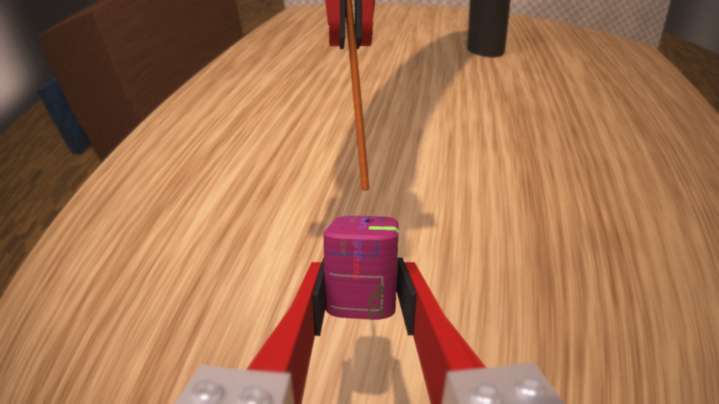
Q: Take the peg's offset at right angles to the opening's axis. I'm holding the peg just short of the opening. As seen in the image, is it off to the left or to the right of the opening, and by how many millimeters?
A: To the left, 2 mm
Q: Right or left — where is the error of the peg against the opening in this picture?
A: Left
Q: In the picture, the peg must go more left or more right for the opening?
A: More right
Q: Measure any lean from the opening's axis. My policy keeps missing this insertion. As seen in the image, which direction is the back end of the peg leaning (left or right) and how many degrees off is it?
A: Left, 5.1 degrees
